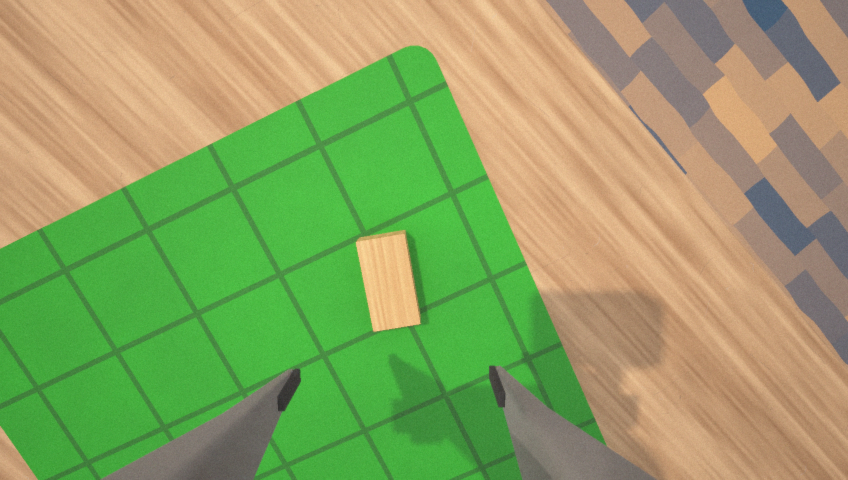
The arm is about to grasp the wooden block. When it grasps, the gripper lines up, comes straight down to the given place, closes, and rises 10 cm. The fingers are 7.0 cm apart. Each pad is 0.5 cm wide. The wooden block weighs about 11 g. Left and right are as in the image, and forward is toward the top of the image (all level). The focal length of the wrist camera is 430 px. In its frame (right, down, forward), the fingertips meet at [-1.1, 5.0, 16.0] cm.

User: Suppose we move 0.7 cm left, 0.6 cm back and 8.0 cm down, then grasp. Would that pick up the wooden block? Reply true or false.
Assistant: true
